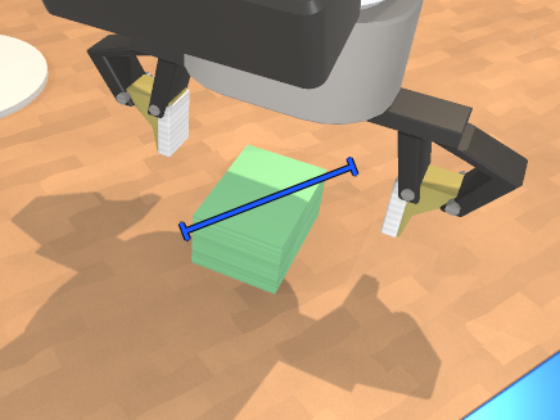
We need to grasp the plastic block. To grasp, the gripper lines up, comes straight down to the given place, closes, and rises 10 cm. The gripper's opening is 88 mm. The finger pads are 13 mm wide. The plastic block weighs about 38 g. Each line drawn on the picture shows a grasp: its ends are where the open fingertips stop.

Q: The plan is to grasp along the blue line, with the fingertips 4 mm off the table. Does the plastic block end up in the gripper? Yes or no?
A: No
